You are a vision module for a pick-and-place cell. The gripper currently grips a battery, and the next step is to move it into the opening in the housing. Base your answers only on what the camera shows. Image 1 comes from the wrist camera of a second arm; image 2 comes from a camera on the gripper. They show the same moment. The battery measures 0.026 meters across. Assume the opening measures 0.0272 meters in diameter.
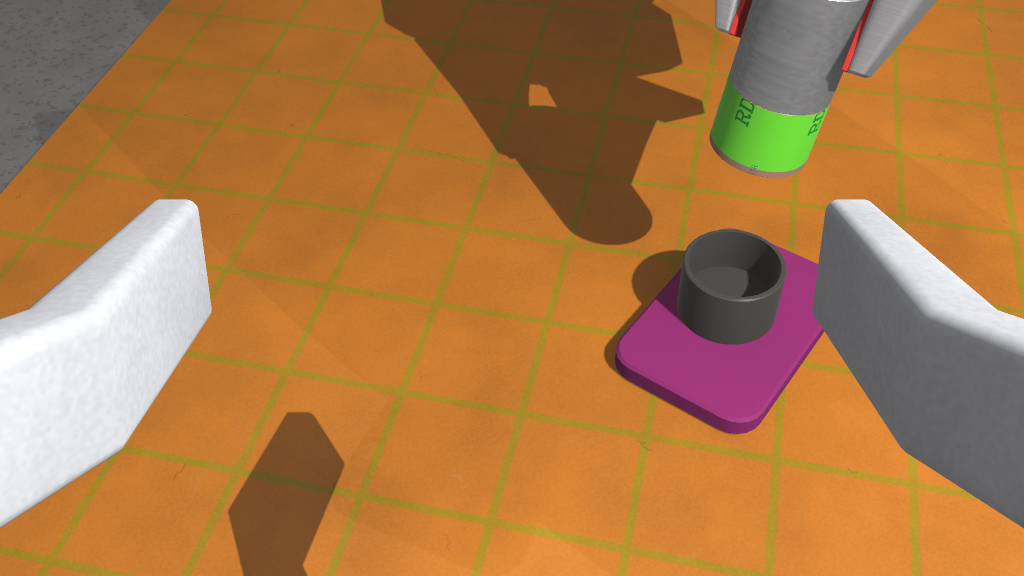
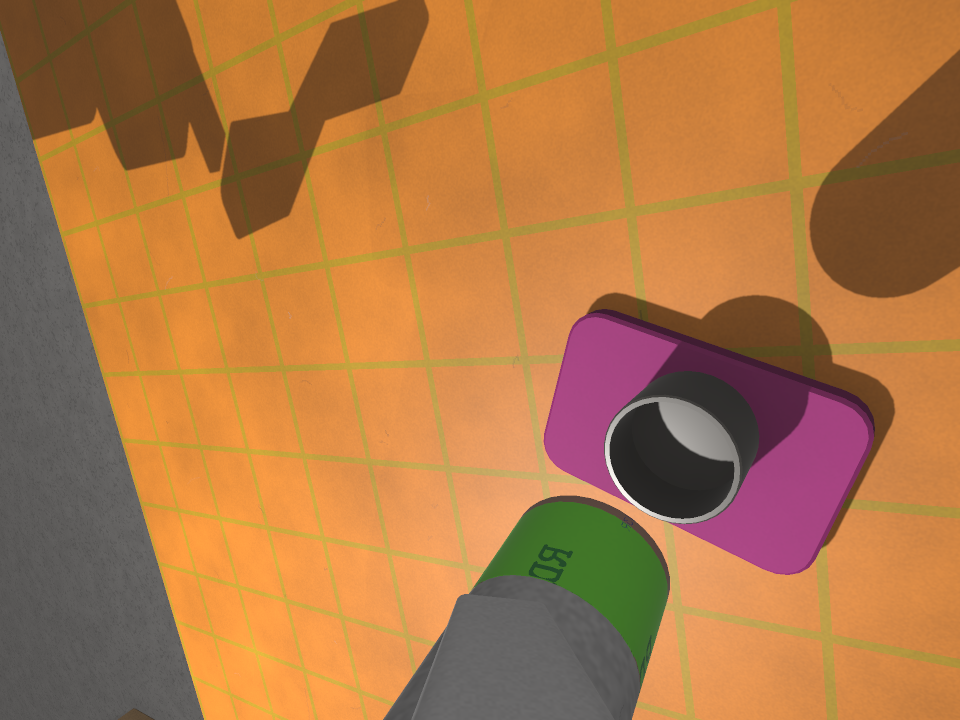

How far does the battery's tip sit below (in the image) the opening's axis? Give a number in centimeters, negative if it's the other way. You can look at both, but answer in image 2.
0.0
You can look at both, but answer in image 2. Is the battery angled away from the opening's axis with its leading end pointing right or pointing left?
Left
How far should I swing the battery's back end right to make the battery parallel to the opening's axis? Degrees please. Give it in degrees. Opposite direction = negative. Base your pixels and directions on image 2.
-5.8
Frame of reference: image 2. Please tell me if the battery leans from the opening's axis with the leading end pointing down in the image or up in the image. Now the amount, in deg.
6.6 deg up
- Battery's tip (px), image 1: (757, 148)
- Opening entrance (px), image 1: (734, 263)
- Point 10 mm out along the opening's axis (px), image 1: (739, 238)
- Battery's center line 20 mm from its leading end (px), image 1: (781, 83)
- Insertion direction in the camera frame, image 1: [0.02, 0.69, 0.72]
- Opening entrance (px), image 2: (668, 461)
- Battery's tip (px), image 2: (588, 562)
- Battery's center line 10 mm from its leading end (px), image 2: (568, 605)
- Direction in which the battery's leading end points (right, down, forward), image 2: [0.45, -0.38, 0.81]
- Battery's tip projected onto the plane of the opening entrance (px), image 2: (668, 460)
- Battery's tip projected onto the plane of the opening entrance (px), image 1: (734, 263)
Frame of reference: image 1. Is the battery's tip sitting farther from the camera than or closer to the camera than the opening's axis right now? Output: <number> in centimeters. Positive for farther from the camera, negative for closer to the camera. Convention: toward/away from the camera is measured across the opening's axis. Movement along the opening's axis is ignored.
0.0
